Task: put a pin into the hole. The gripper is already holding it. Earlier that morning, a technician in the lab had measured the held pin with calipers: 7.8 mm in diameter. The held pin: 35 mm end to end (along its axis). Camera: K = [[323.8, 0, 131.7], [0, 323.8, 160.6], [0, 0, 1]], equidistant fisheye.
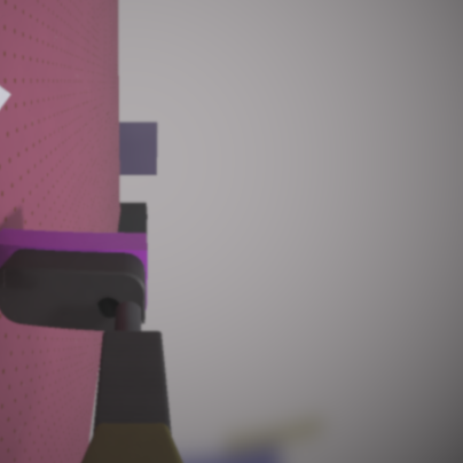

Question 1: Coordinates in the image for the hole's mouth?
[108, 307]

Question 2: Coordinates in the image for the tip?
[128, 310]

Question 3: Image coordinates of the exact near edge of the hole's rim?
[109, 297]

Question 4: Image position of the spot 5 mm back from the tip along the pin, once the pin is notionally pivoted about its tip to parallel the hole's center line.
[127, 319]

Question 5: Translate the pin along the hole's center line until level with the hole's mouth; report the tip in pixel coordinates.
[129, 290]

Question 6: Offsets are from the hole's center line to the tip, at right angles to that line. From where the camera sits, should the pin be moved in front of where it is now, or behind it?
behind

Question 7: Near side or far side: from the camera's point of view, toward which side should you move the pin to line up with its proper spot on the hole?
Far side
